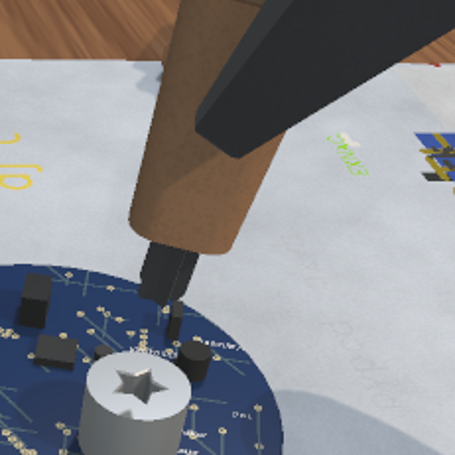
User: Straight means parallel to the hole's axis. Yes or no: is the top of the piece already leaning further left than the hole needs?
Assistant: no
